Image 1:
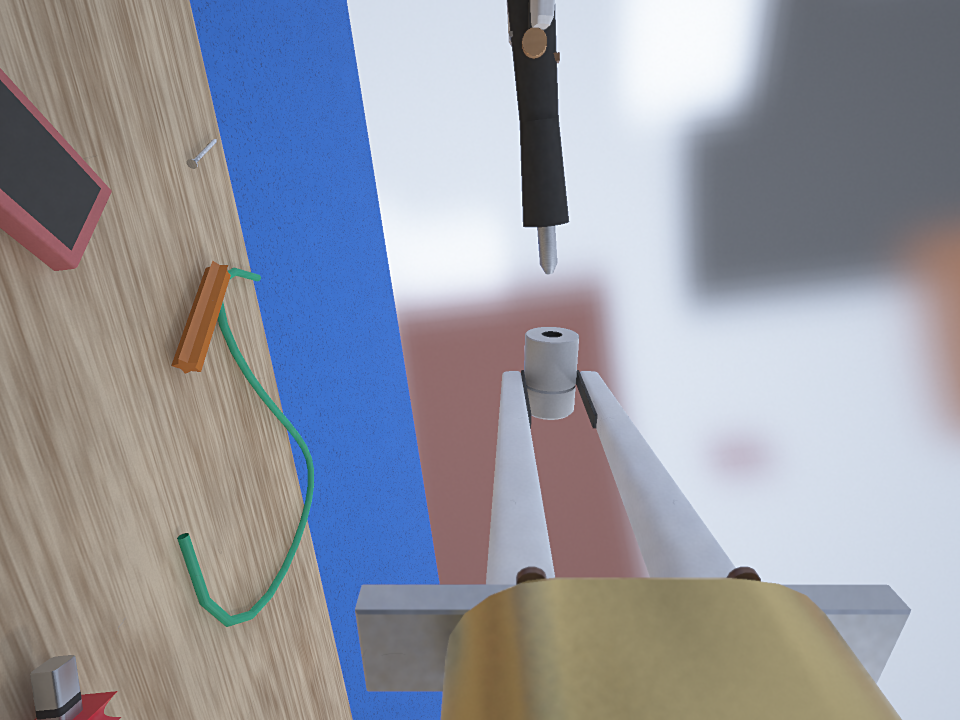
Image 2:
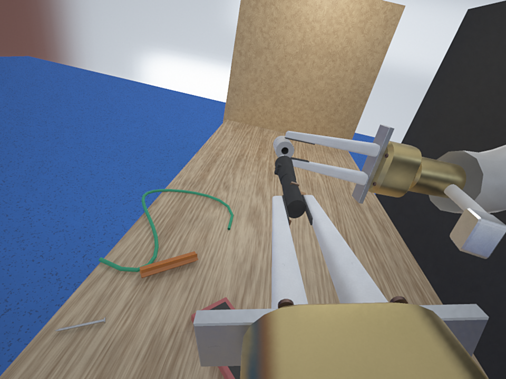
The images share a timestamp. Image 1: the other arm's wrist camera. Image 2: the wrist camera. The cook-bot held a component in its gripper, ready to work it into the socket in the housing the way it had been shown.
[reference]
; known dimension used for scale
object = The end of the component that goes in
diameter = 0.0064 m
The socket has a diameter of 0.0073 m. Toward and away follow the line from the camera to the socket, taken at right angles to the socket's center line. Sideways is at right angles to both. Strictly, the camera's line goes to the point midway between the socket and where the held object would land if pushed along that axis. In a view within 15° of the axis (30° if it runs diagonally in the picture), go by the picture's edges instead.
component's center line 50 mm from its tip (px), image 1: (539, 122)
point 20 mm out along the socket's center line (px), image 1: (554, 280)
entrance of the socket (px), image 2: (284, 150)
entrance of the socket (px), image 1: (552, 334)
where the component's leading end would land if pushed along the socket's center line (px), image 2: (279, 150)
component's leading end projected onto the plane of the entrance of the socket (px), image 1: (546, 329)
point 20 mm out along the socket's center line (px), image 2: (287, 155)

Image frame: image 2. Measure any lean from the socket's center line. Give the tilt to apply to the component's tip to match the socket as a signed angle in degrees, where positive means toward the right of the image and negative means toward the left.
-3°
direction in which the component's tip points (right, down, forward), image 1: [0.11, 0.93, 0.36]
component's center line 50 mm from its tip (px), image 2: (288, 180)
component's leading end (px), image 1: (549, 273)

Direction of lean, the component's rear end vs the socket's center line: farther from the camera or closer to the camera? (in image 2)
farther

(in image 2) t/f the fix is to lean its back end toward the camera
true

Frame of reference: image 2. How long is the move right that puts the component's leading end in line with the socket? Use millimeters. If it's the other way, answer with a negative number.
5.3

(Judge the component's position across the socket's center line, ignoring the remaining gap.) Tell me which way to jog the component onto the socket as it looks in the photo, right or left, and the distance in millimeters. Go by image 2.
Right, 5.3 millimeters
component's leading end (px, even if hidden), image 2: (281, 156)

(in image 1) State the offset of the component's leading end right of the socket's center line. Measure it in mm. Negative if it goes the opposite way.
-2.1

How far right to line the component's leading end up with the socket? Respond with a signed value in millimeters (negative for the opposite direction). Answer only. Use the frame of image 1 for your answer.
2.1
